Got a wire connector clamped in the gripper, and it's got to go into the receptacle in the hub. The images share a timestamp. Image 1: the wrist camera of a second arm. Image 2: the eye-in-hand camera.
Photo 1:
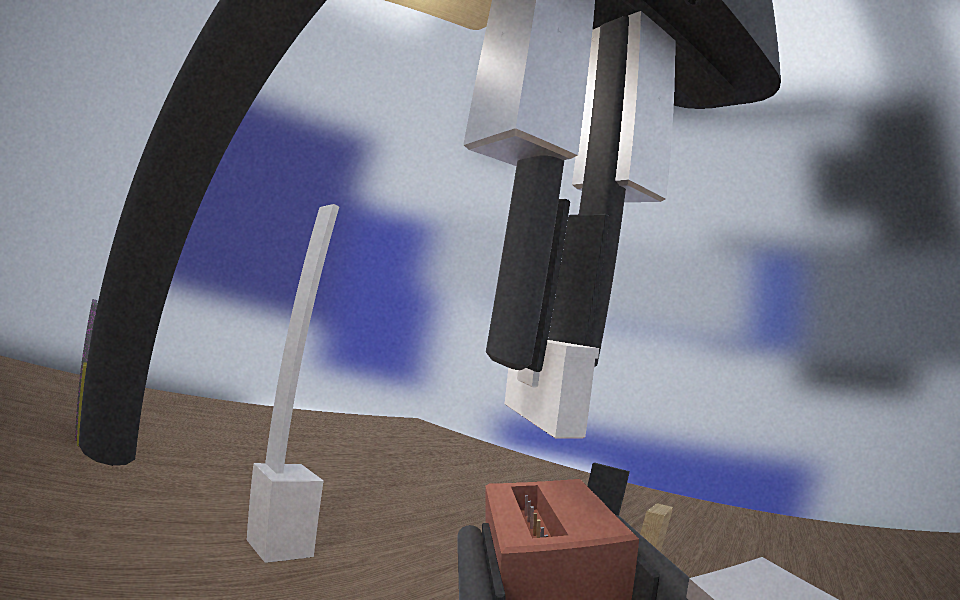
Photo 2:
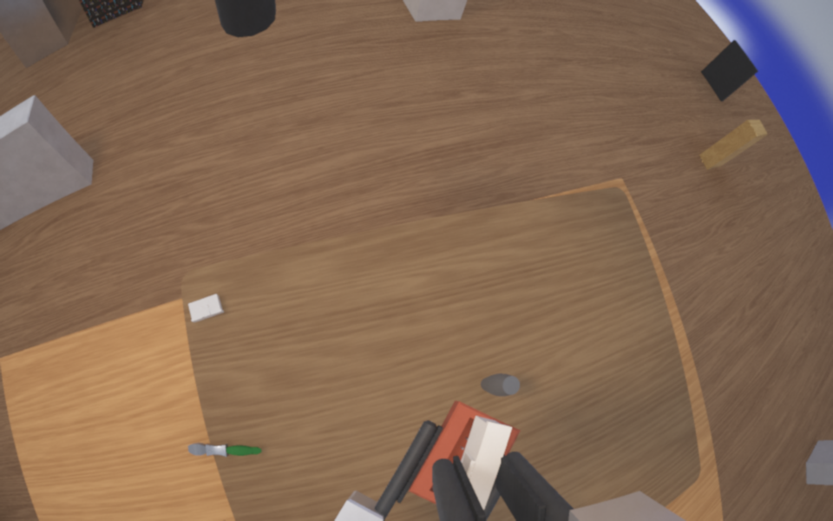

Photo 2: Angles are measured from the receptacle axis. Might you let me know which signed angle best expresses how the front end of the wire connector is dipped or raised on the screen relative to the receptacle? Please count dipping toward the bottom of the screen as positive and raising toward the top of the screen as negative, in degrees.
-6°
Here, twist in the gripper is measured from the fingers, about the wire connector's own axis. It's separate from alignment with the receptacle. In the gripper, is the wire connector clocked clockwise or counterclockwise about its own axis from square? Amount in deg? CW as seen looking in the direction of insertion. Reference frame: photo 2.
Clockwise, 19°
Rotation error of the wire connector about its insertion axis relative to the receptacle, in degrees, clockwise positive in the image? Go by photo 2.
-11
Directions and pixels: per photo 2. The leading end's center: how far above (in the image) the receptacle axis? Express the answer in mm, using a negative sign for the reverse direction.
2
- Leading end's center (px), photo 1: (539, 419)
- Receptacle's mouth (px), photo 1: (535, 507)
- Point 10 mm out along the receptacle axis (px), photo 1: (536, 467)
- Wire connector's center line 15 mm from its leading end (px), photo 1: (546, 355)
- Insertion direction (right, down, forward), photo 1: [0.00, 0.99, -0.10]
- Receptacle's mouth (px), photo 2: (458, 458)
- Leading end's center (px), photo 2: (470, 463)
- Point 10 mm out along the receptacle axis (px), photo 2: (460, 462)
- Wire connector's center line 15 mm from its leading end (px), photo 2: (479, 476)
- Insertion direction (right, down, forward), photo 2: [0.01, 0.36, 0.93]
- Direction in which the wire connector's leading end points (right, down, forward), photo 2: [-0.05, 0.26, 0.96]
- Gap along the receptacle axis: 21 mm
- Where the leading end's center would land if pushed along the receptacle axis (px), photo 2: (463, 454)
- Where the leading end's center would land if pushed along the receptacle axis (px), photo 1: (537, 503)
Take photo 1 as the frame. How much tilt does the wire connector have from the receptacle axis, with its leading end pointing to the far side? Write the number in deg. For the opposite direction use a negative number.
2
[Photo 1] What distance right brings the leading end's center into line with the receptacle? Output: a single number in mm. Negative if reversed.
0
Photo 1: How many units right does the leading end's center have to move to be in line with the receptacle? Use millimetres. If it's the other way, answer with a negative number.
0
